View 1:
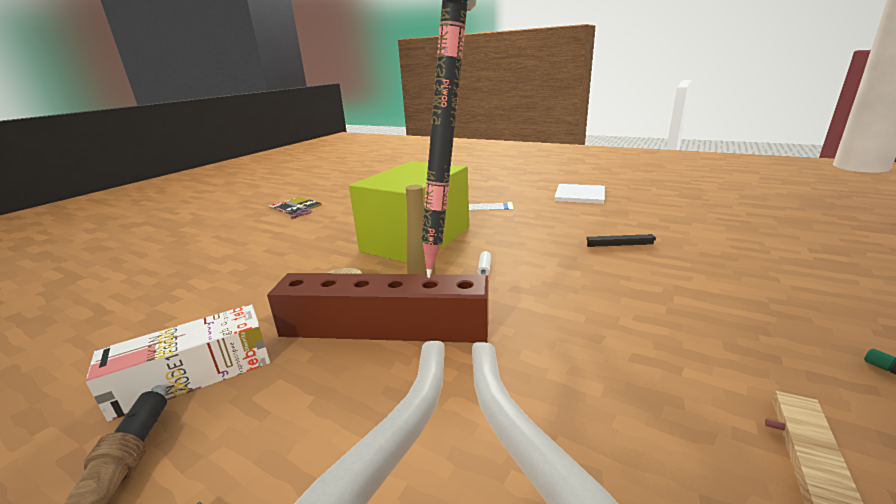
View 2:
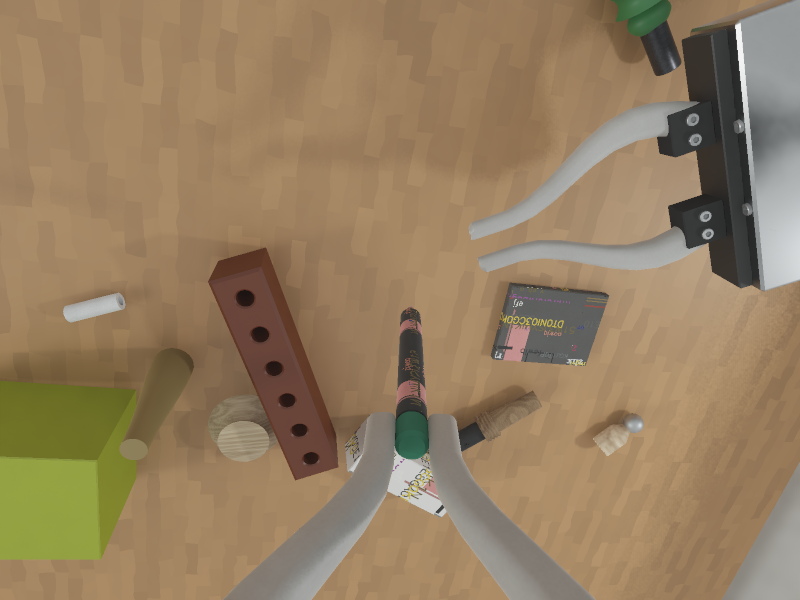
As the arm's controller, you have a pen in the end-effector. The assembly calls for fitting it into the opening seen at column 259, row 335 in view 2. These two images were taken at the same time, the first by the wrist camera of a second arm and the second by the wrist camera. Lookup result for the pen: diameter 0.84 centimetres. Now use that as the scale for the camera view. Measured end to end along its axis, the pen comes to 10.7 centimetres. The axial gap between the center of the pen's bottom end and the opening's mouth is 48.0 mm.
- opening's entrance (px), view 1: [429, 283]
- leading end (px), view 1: [428, 277]
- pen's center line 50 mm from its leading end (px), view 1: [440, 148]
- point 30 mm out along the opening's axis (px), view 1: [426, 239]
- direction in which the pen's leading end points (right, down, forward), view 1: [-0.10, 0.95, 0.31]
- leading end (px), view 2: [410, 306]
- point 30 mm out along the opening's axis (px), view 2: [254, 364]
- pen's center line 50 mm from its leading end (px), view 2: [410, 352]
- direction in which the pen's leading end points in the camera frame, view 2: [0.02, -0.30, 0.95]
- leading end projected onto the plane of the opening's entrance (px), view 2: [394, 269]
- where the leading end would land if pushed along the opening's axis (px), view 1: [436, 371]
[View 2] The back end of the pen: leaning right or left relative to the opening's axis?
left
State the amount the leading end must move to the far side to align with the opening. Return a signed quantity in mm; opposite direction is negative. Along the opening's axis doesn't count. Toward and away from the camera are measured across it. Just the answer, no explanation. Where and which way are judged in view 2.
32.3
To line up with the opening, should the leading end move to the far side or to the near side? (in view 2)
far side
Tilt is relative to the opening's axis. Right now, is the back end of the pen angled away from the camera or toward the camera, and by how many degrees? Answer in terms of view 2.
Toward the camera, 6 degrees
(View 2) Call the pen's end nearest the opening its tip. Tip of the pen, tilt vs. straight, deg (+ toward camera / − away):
-6°
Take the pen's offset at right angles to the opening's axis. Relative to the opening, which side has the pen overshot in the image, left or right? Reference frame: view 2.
Right
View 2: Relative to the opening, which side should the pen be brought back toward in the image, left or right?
Left
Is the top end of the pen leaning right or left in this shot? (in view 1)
Right.
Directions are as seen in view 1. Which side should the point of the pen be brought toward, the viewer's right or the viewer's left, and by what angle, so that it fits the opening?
The viewer's right, 9°
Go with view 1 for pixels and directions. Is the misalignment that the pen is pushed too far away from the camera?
No
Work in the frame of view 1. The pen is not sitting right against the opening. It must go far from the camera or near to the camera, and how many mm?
Far from the camera, by 79.1 mm.
